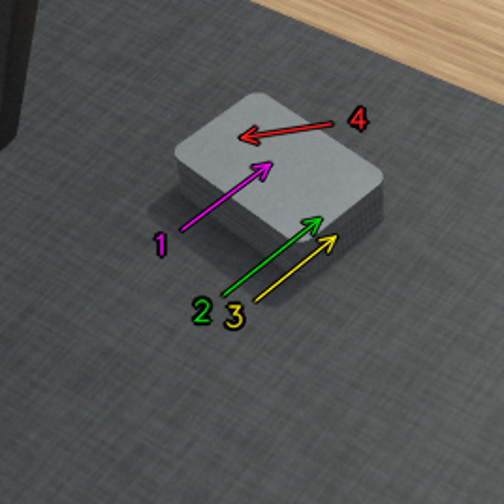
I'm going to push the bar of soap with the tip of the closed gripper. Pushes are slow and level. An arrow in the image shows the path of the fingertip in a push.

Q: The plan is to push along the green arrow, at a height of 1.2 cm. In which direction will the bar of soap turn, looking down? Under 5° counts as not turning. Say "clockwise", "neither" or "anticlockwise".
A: anticlockwise
